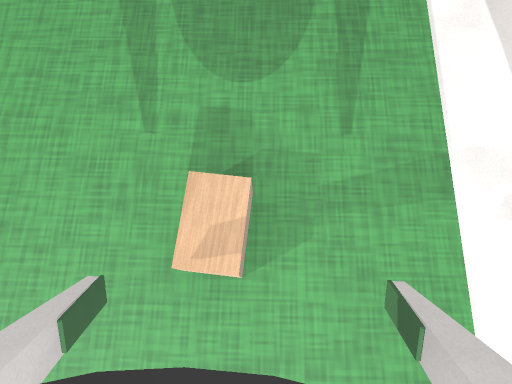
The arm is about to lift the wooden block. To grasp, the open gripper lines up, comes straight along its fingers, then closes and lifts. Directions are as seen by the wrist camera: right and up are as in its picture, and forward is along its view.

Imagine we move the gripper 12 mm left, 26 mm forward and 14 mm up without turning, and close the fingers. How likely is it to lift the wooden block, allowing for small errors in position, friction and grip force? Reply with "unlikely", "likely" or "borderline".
borderline
